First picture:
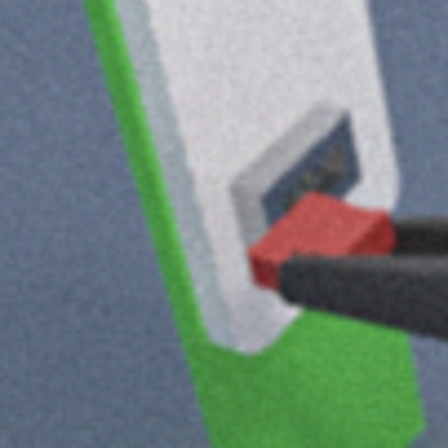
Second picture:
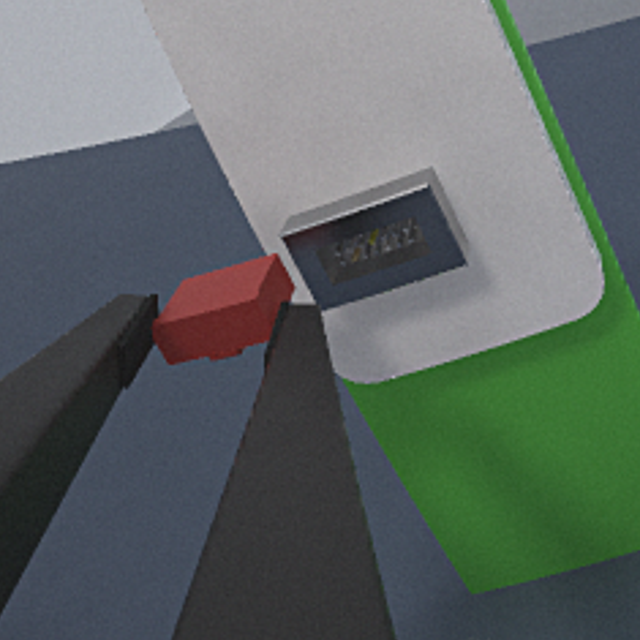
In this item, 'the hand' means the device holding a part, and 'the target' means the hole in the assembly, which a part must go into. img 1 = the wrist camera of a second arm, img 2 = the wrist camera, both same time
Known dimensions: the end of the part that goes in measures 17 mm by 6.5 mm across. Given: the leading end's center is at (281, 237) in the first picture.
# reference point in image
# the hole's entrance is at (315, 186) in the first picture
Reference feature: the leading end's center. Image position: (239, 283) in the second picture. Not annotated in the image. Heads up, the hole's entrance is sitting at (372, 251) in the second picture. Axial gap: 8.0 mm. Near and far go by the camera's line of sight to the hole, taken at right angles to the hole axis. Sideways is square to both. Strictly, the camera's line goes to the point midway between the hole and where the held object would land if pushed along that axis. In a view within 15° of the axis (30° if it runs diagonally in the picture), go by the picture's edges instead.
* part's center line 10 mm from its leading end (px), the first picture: (332, 253)
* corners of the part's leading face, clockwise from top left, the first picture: (243, 252), (309, 192), (316, 224), (251, 285)
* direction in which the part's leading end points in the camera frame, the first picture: [-0.87, -0.18, 0.45]
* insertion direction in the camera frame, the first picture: [-0.88, -0.16, 0.45]
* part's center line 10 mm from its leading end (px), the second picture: (220, 316)
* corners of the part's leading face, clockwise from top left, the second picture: (184, 278), (277, 251), (296, 286), (202, 312)
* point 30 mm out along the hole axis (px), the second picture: (339, 354)
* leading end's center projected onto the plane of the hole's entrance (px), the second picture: (252, 259)
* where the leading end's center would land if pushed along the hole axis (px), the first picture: (240, 227)
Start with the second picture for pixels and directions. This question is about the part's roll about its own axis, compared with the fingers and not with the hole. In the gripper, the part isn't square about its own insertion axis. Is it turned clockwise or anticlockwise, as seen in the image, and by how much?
anticlockwise, 23°
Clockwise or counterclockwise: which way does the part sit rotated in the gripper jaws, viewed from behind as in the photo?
Counterclockwise
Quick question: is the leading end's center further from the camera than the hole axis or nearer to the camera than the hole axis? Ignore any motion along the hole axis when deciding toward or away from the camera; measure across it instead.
further
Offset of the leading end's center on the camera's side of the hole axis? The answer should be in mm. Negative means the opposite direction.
-10.4
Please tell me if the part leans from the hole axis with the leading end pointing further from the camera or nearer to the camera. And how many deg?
1° nearer
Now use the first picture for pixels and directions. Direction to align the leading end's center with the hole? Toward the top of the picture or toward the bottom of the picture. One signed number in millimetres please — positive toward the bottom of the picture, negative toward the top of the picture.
-9.6
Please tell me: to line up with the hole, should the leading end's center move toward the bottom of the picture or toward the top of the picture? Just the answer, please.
up
